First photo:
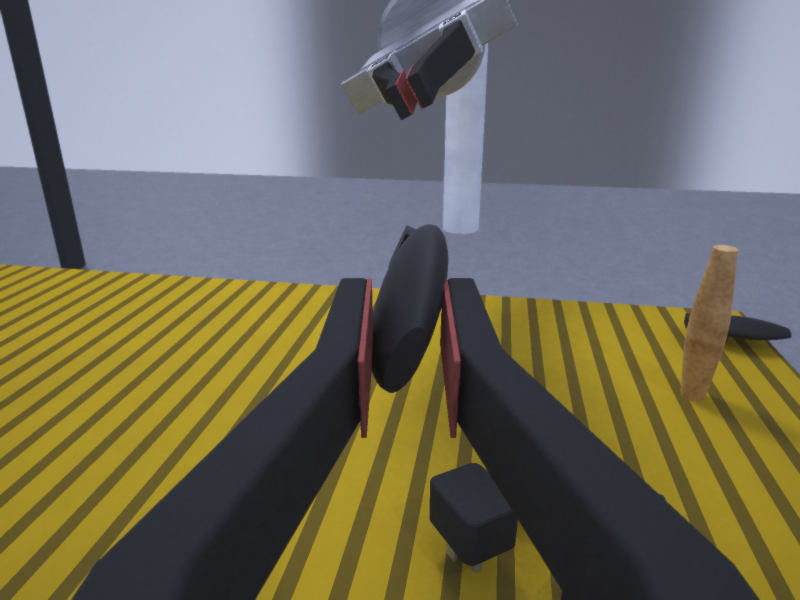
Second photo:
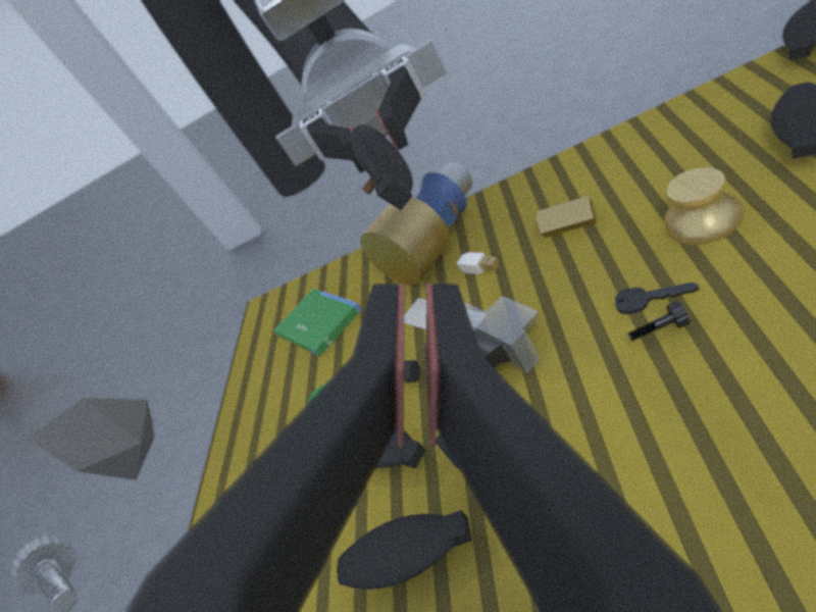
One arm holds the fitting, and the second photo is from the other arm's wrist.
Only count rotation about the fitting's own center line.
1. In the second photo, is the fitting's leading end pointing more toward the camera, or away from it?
Toward
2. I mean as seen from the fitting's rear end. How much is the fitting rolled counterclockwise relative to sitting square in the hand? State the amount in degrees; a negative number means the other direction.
-24
